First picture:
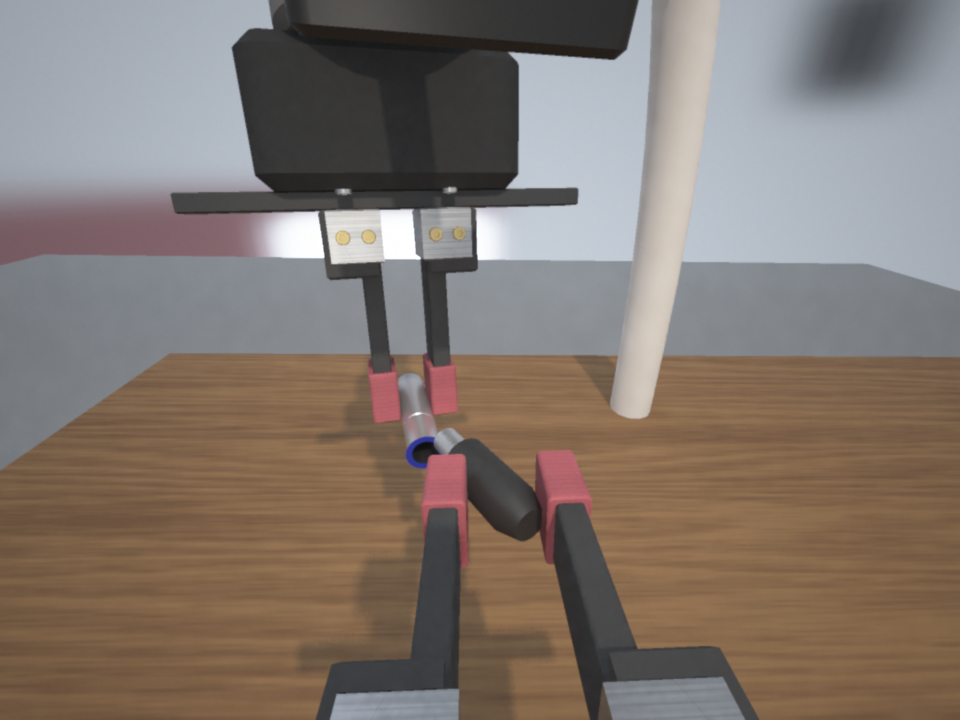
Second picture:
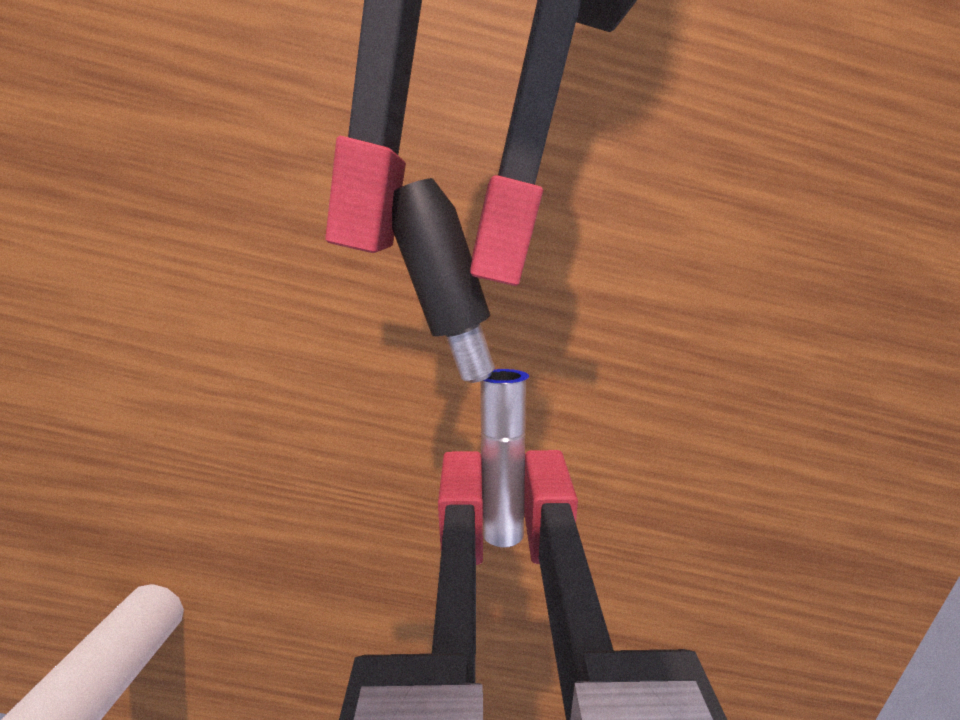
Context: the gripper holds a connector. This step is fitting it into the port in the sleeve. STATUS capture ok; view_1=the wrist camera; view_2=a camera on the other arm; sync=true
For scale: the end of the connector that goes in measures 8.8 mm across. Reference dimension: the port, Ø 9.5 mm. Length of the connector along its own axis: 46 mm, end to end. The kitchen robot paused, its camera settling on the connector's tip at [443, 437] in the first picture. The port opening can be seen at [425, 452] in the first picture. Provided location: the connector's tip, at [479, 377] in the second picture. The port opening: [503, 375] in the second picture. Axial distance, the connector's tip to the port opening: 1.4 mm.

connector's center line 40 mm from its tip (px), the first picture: [515, 510]
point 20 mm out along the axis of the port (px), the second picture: [502, 299]
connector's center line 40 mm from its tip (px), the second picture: [422, 214]
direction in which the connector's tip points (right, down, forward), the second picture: [0.31, 0.91, 0.28]
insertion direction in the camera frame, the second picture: [0.01, 0.97, 0.23]
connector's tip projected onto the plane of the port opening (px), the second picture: [479, 382]
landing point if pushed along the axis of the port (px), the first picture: [442, 435]
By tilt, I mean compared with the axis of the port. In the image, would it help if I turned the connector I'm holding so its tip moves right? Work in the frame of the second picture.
No
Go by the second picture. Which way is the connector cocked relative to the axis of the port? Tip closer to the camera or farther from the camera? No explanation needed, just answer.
farther
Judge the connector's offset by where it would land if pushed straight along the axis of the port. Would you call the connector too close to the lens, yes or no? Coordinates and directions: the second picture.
Yes
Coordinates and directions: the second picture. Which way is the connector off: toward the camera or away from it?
Toward the camera, 6.4 mm.
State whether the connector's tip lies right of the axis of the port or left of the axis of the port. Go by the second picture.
left
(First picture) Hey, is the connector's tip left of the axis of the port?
no
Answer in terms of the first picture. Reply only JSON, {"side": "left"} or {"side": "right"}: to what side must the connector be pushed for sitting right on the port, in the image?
{"side": "left"}
